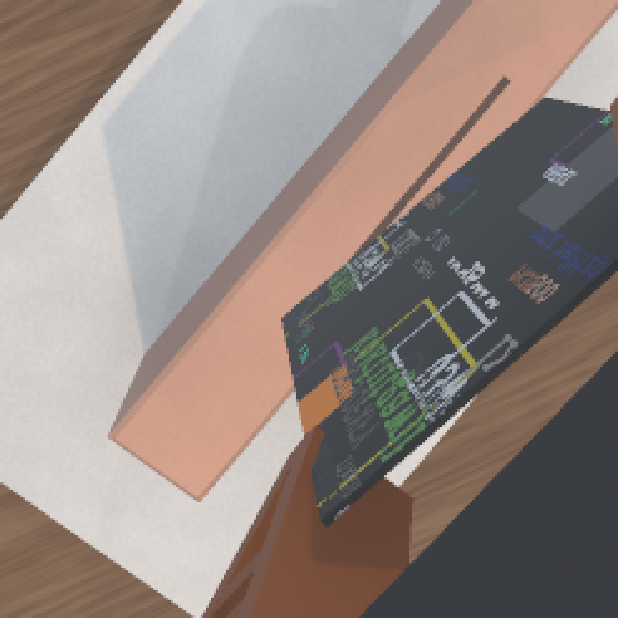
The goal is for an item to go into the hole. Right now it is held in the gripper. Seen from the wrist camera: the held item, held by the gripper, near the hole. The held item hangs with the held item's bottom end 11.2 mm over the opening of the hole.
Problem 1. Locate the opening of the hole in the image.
(402, 202)

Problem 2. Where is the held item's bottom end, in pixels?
(417, 207)

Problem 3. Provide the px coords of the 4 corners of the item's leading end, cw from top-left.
(288, 311), (537, 102), (541, 106), (291, 316)

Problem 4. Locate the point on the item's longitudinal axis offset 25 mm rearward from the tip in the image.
(442, 230)

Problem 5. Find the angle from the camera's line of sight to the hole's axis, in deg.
16

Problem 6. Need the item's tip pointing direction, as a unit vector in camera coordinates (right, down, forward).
[-0.21, 0.00, 0.98]

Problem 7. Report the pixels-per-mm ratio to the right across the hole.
6.0

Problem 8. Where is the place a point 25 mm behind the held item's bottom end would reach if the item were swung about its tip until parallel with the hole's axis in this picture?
(423, 255)

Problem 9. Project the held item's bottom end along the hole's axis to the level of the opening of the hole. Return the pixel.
(415, 188)

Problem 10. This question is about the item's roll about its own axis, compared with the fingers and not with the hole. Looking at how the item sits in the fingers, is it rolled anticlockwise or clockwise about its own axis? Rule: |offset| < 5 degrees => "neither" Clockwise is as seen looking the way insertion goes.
Clockwise

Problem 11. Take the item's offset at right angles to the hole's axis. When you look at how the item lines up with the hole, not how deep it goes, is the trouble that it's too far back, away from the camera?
No

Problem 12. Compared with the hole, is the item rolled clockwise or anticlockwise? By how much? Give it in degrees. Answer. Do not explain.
12 degrees clockwise

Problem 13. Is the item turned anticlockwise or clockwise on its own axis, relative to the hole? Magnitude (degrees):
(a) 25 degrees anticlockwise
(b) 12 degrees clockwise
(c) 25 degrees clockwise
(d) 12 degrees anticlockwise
b

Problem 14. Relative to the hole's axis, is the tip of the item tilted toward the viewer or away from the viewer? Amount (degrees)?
7 degrees away

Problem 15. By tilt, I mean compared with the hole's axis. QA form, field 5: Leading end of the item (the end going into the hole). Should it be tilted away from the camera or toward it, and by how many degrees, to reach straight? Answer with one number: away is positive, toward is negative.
-7°

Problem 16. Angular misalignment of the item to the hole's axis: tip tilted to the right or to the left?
Left

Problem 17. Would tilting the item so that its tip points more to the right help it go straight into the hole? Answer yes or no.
yes
